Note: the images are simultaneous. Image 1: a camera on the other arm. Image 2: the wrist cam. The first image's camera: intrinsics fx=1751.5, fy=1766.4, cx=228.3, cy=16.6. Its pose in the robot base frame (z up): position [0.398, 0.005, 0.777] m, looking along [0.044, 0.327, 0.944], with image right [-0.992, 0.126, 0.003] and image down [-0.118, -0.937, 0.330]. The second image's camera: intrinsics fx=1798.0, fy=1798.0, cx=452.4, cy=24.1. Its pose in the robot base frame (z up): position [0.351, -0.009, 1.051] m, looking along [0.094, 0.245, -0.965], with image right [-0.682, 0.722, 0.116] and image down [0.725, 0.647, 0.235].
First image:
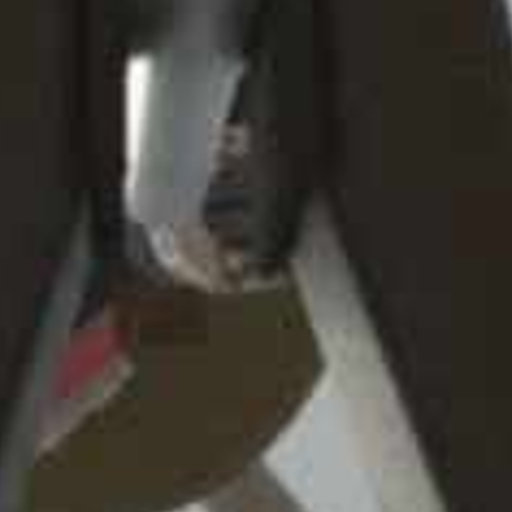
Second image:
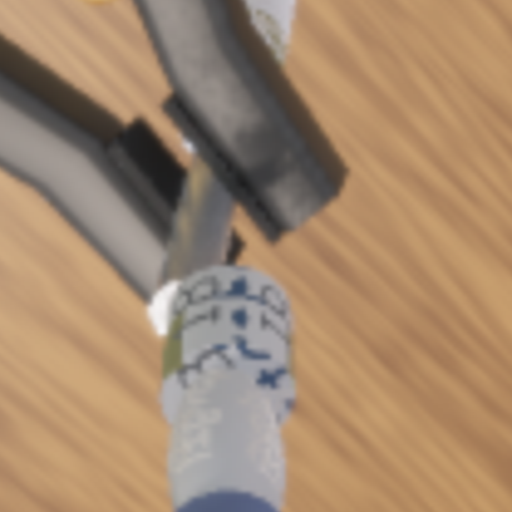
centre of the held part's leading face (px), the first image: x=246, y=207
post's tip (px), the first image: x=160, y=180
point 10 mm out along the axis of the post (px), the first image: x=155, y=217
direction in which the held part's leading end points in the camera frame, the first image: [0.15, -0.16, -0.98]
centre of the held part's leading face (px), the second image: x=229, y=314
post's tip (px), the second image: x=182, y=312
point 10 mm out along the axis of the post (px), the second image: x=171, y=358
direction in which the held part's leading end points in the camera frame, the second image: [-0.10, -0.46, 0.88]
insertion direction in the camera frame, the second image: [-0.04, -0.27, 0.96]
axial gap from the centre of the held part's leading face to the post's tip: 0.86 cm
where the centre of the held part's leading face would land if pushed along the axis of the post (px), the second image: x=235, y=276
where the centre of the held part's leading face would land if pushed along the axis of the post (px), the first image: x=258, y=174
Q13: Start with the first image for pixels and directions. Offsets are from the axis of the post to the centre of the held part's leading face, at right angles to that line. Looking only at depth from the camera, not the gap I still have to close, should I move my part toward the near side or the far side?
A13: Toward the near side.
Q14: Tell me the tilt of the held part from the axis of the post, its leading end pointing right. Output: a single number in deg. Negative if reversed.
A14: 7
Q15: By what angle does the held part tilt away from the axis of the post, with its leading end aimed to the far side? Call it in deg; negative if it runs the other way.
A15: -10
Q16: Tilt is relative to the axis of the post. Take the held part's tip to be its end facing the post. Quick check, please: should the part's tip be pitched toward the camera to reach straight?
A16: No
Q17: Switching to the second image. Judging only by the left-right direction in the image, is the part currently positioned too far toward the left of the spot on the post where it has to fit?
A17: No
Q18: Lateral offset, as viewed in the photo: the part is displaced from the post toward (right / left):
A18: Right
